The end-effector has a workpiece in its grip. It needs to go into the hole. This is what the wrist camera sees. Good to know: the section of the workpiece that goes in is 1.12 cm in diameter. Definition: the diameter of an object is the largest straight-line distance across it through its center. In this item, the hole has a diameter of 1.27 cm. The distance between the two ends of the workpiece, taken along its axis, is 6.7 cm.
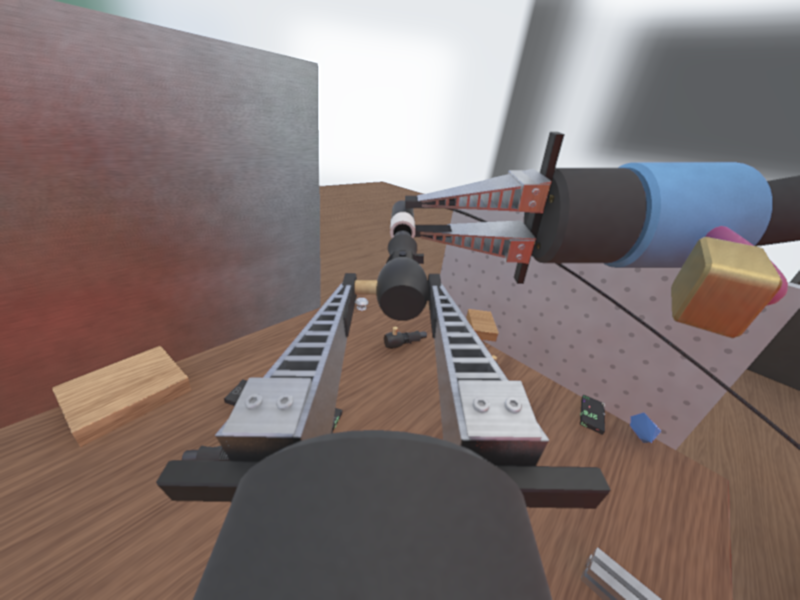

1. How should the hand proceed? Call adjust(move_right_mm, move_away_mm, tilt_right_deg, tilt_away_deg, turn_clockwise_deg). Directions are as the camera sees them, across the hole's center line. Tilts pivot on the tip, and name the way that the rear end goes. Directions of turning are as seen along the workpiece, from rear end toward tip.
adjust(0.0, 0.0, 0, 0, 0)
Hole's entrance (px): (402,232)
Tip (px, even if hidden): (402,238)
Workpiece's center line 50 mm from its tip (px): (402,282)
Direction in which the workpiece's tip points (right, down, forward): [0.02, -0.57, 0.82]
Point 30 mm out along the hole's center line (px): (402,254)
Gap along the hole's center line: 8.7 mm
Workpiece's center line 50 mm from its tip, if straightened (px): (402,282)
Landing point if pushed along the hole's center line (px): (402,232)
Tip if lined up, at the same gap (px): (402,238)
